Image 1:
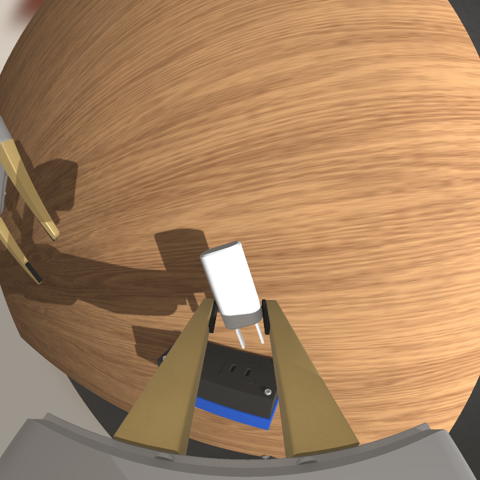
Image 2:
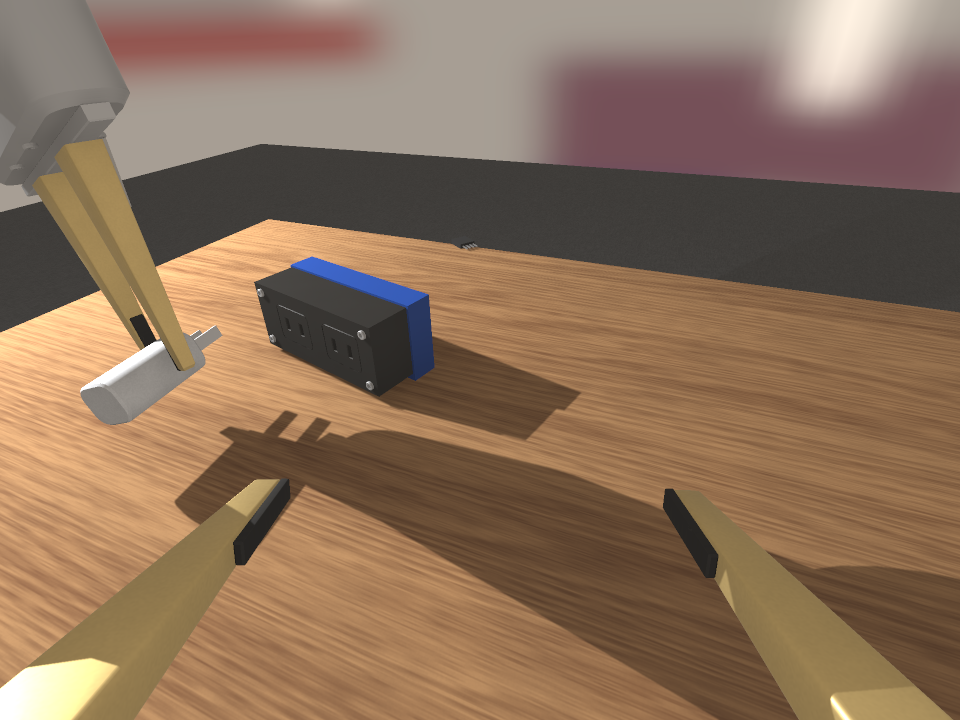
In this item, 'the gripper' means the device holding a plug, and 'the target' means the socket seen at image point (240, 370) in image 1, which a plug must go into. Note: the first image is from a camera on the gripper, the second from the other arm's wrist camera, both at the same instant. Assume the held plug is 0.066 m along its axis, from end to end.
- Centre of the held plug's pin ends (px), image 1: (253, 343)
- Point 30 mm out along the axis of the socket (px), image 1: (241, 342)
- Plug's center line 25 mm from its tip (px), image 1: (241, 311)
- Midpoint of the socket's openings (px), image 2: (294, 327)
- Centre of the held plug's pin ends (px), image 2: (210, 332)
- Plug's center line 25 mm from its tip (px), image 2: (175, 357)
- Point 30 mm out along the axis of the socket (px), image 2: (249, 349)
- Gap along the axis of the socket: 42 mm
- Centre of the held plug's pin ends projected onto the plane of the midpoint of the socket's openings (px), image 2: (277, 303)
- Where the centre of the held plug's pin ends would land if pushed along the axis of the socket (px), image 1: (250, 384)
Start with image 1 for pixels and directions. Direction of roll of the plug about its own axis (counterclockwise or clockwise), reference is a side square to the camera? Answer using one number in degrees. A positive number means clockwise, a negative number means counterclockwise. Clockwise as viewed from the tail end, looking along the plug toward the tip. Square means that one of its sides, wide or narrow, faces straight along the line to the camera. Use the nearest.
9
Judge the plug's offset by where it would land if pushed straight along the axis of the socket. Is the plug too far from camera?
No
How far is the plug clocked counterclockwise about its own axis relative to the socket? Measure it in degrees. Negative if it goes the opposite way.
20
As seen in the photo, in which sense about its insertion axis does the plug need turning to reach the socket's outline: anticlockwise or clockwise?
clockwise
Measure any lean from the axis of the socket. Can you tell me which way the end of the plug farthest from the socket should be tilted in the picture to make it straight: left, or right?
Right
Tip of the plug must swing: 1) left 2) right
1
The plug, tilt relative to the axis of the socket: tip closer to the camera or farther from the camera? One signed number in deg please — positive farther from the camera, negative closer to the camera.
-6
